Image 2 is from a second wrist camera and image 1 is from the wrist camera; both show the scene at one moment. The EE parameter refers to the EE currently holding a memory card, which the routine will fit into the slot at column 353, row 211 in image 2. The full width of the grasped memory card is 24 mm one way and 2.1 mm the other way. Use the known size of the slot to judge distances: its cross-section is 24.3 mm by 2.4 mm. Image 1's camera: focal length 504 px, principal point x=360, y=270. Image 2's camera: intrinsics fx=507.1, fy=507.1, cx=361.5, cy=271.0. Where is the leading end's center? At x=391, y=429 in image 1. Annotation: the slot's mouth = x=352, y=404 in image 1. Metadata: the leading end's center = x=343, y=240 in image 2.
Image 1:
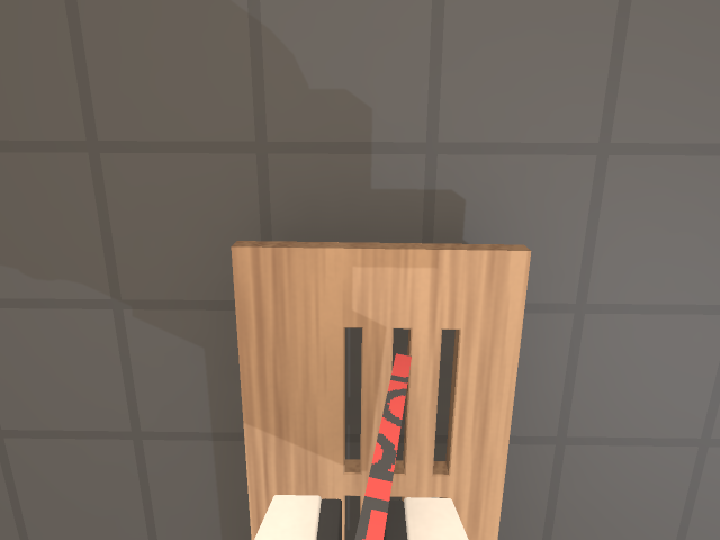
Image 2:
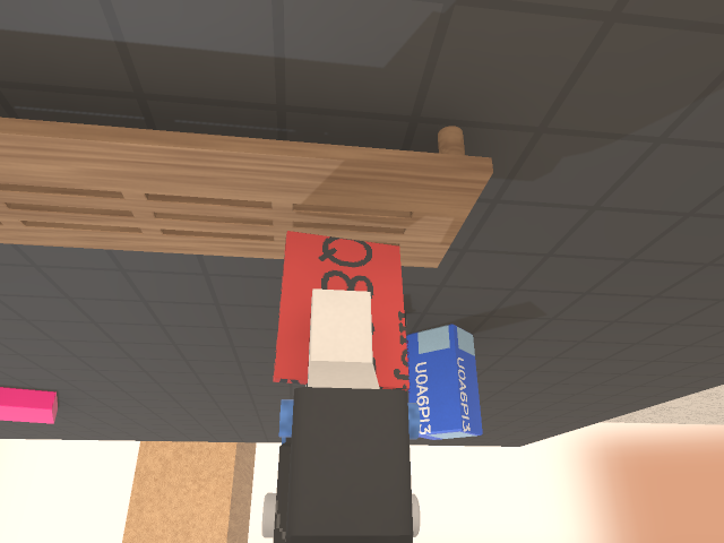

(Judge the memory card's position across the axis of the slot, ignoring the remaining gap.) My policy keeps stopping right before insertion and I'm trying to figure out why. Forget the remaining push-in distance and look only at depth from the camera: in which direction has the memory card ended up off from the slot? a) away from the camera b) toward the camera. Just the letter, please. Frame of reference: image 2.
a
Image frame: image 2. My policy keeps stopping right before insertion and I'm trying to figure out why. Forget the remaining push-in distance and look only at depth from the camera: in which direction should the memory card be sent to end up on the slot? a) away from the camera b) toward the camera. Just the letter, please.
b
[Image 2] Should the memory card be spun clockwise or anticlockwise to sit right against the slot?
anticlockwise
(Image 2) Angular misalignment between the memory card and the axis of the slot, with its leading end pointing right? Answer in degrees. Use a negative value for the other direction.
-1
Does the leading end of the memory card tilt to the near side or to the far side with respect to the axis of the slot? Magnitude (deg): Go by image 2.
Far side, 9 degrees
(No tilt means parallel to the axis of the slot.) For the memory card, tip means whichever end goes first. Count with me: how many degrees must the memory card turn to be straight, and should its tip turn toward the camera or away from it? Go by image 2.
9 degrees, toward the camera.
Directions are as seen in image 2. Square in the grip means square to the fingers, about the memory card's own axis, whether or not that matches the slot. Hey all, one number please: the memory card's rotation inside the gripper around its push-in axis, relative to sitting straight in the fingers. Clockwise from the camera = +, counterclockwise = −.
7°
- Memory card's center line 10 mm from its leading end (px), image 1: x=382, y=479
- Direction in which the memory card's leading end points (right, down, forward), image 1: [0.17, -0.30, 0.94]
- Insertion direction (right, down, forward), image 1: [0.02, -0.30, 0.95]
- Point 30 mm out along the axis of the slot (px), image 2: x=352, y=353
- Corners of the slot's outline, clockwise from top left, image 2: x=293, y=204, x=412, y=212, x=410, y=218, x=293, y=210
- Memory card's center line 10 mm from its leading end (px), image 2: x=343, y=280
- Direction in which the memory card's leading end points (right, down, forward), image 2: [-0.01, -0.82, 0.57]
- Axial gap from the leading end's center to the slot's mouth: 4 mm
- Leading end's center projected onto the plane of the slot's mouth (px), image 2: x=343, y=224
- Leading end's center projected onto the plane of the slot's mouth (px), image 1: x=390, y=413
